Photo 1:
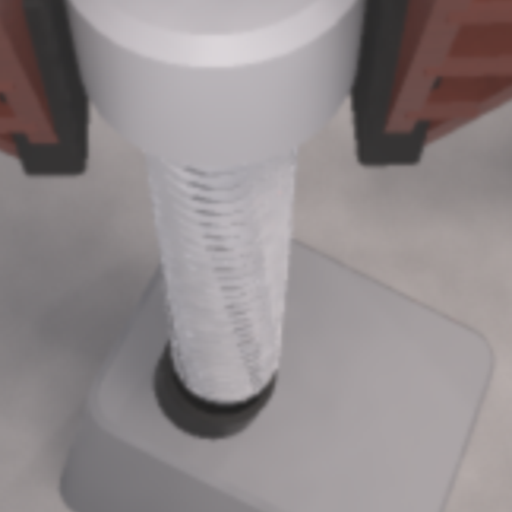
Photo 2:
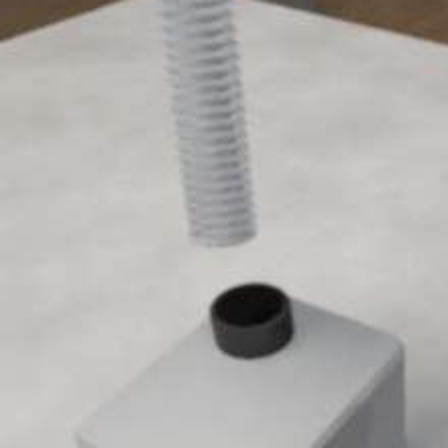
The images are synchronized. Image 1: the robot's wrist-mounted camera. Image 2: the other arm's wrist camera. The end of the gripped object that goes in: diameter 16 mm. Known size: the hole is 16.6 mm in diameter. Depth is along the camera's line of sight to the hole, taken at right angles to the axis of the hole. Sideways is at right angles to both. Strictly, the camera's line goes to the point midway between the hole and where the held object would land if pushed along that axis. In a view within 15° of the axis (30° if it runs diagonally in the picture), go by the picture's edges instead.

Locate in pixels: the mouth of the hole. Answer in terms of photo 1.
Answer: (220, 368)
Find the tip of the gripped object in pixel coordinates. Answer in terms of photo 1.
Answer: (226, 354)
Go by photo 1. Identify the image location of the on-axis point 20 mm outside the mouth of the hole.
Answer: (248, 321)
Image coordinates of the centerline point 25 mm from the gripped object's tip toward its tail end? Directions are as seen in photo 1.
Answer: (224, 285)
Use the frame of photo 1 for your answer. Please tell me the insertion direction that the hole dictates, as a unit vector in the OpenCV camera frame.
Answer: [-0.11, 0.55, 0.83]
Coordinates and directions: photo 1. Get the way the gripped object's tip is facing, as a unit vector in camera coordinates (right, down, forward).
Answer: [0.12, 0.55, 0.83]
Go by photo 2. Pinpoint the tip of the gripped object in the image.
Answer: (223, 236)
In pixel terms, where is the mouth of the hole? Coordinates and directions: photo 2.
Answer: (249, 305)
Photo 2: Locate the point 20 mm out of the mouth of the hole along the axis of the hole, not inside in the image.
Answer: (236, 232)
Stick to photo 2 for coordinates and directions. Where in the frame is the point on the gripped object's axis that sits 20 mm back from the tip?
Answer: (212, 146)
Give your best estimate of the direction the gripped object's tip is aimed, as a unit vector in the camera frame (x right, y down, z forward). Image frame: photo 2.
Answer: [0.02, 0.87, 0.49]
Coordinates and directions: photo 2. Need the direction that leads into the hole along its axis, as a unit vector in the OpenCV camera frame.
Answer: [0.03, 0.74, 0.67]
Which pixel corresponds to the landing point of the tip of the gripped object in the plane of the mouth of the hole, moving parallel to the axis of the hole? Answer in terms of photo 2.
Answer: (234, 297)
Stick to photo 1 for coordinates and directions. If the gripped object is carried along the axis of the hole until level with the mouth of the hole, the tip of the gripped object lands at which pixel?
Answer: (203, 391)
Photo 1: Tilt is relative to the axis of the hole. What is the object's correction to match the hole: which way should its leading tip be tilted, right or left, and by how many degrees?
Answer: Left, 11 degrees
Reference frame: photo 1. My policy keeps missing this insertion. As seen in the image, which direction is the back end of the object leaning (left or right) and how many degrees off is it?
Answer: Left, 11 degrees
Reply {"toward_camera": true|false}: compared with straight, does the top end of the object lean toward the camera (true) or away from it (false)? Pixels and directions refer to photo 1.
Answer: {"toward_camera": true}
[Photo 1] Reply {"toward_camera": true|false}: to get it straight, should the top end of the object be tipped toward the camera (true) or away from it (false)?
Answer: {"toward_camera": false}
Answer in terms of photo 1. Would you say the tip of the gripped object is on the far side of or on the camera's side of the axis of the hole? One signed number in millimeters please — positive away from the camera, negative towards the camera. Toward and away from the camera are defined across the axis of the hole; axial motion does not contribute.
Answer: -5
